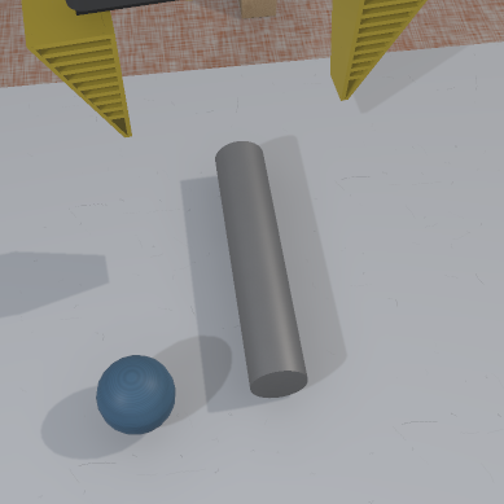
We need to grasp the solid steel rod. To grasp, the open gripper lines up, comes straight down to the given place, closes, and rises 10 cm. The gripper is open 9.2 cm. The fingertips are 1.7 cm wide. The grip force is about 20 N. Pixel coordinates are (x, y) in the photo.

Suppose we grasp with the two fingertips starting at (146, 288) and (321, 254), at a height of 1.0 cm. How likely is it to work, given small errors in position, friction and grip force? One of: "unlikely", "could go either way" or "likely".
likely
